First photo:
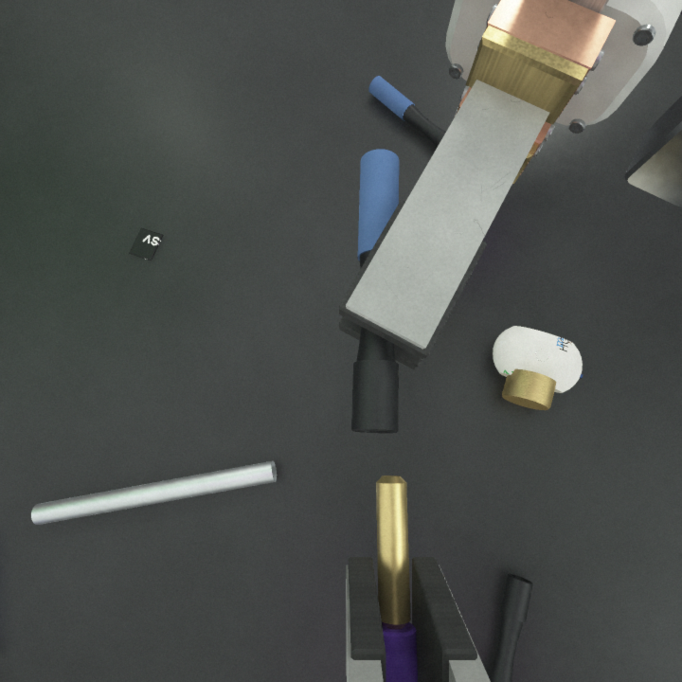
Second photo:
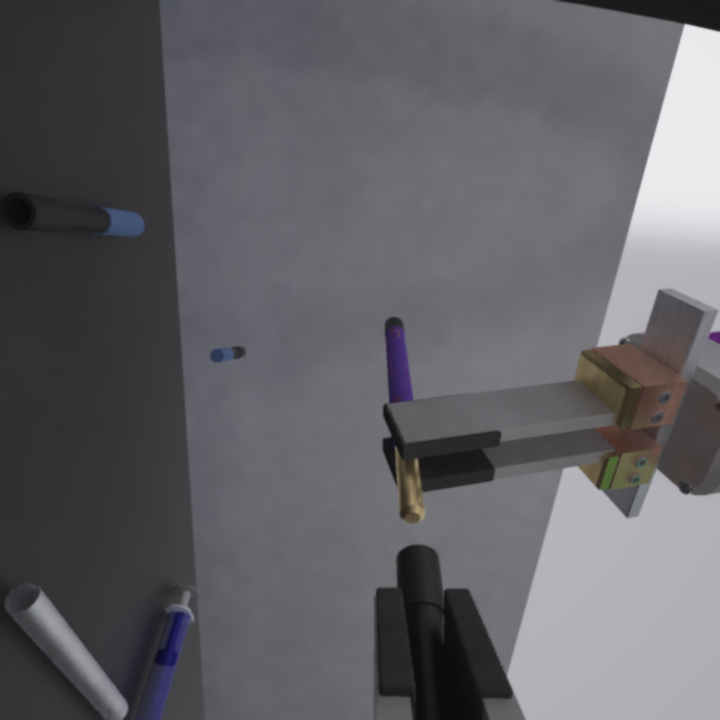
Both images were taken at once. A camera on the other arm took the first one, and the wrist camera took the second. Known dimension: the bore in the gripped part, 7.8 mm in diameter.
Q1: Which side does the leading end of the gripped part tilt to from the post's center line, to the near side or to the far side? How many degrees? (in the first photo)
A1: 1° to the near side

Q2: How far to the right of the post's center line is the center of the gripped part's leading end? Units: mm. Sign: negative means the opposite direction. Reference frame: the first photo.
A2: -3.7

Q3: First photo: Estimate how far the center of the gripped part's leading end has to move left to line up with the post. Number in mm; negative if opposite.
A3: -3.7

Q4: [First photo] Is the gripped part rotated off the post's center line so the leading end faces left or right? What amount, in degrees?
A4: 2° left

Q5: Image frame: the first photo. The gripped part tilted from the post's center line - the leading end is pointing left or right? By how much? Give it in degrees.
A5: 2° left

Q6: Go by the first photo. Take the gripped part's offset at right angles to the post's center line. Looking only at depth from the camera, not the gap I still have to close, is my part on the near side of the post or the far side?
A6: It's on the near side.

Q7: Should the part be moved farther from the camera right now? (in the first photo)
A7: Yes
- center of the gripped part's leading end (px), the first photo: (374, 431)
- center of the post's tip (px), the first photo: (391, 476)
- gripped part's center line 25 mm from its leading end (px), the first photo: (376, 332)
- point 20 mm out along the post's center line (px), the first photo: (389, 392)
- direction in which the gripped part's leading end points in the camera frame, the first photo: [-0.04, 0.97, -0.25]
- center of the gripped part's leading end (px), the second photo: (417, 558)
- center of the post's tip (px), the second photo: (412, 518)
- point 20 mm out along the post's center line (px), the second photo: (418, 582)
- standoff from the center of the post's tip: 10.4 mm
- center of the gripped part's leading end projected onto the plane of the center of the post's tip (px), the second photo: (414, 527)
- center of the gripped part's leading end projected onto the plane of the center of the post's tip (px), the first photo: (375, 476)
